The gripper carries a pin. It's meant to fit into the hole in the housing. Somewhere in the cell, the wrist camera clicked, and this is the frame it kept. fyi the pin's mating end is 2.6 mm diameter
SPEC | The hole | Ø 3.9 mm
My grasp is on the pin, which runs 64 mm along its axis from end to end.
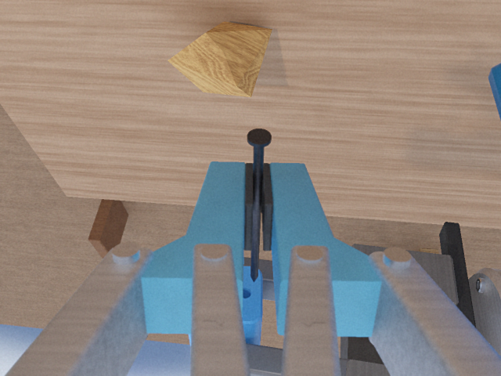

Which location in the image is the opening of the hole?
(245,293)

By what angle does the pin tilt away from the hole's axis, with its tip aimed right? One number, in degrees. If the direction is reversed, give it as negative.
0.3

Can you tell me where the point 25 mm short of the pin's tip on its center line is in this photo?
(255,236)

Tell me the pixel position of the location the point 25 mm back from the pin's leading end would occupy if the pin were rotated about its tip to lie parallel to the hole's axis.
(256,237)

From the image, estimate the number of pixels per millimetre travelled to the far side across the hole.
2.7

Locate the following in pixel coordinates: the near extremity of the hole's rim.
(245,298)

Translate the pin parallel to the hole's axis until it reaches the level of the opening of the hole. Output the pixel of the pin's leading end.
(253,286)

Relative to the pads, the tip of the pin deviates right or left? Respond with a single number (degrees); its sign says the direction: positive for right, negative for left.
0.3

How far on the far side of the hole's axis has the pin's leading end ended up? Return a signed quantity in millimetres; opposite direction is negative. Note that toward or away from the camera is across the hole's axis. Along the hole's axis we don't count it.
2.5

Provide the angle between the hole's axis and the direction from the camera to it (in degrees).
29.7

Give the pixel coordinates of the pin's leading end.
(254,281)
